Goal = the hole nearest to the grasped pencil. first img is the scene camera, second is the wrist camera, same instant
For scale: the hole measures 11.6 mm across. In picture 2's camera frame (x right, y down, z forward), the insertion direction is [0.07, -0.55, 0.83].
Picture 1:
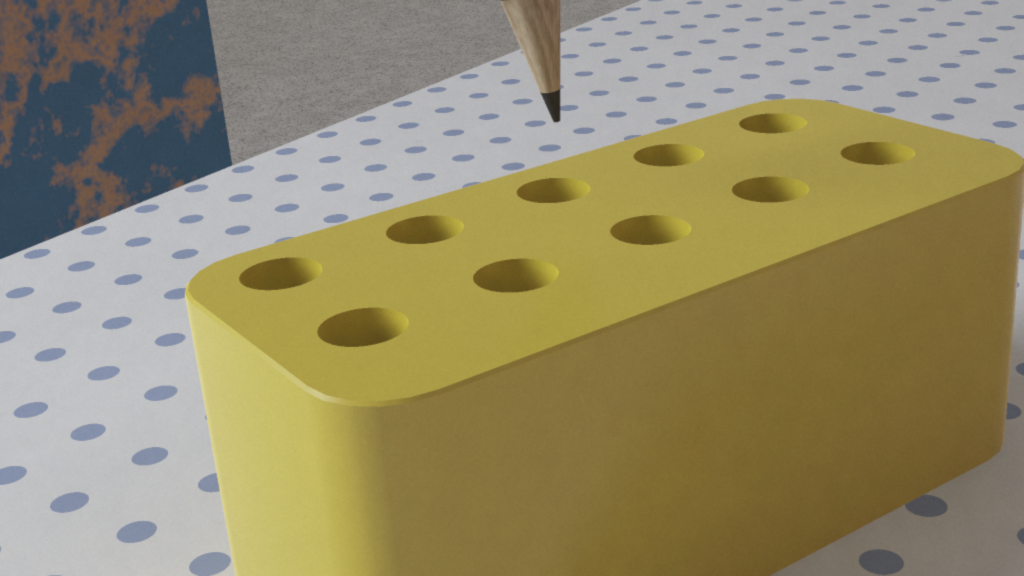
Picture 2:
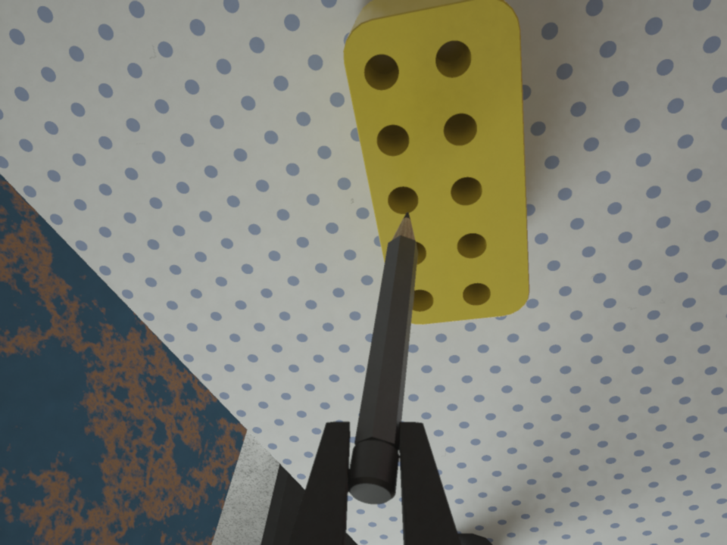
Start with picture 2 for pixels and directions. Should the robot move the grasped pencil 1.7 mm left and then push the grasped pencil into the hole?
Not yet. Swing the grasped pencil's rear end 4° right and 7° to the near side, pivoting on its leading end. Then make that move, and guide it straight in.
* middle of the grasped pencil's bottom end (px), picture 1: (556, 121)
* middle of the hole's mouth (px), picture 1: (553, 190)
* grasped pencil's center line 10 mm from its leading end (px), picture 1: (543, 58)
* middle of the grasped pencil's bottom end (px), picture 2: (407, 213)
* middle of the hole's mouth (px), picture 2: (403, 200)
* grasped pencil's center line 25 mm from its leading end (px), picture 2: (401, 257)
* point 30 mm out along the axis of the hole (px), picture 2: (402, 240)
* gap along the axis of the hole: 11.5 mm
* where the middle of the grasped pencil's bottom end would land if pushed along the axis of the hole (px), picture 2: (407, 199)
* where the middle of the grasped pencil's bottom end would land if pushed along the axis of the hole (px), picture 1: (561, 192)
